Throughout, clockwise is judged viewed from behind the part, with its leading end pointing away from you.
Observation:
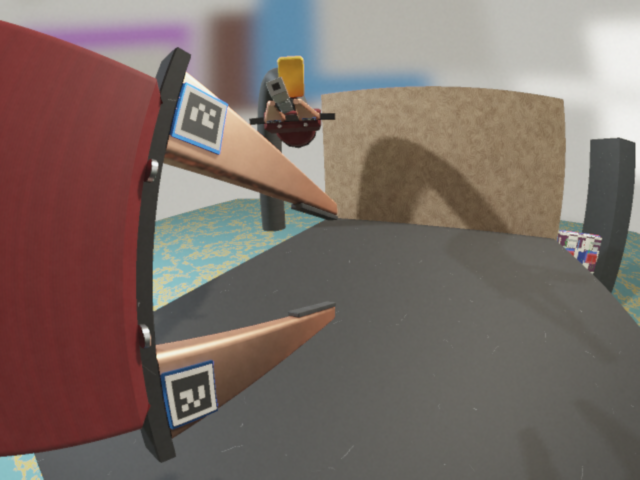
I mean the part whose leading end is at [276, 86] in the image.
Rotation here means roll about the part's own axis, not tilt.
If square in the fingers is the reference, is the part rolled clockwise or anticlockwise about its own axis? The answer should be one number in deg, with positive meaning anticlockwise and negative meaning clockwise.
-18
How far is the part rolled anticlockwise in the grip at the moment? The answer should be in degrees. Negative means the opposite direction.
-18
